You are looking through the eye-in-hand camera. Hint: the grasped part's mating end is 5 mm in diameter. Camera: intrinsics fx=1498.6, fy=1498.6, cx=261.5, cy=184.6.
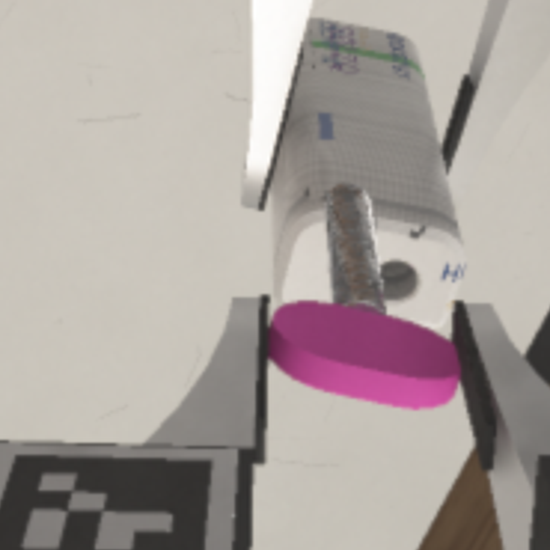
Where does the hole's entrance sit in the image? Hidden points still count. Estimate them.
(394, 282)
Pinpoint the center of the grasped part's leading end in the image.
(347, 203)
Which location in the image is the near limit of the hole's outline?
(392, 262)
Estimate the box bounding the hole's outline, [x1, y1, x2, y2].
[370, 262, 418, 302]
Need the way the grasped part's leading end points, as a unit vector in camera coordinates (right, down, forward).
[0.01, -0.33, 0.94]
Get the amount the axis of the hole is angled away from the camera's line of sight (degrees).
33.8
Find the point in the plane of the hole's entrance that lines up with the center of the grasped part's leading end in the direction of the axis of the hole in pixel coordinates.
(346, 200)
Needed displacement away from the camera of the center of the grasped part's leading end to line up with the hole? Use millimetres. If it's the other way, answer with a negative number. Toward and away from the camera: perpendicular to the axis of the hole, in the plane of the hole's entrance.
11.3
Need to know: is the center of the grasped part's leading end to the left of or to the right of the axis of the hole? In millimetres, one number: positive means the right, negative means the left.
-4.1
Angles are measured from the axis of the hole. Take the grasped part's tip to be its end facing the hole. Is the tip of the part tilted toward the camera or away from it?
away
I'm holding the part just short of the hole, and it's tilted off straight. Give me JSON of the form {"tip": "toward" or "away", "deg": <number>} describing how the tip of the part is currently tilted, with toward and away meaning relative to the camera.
{"tip": "away", "deg": 10.2}
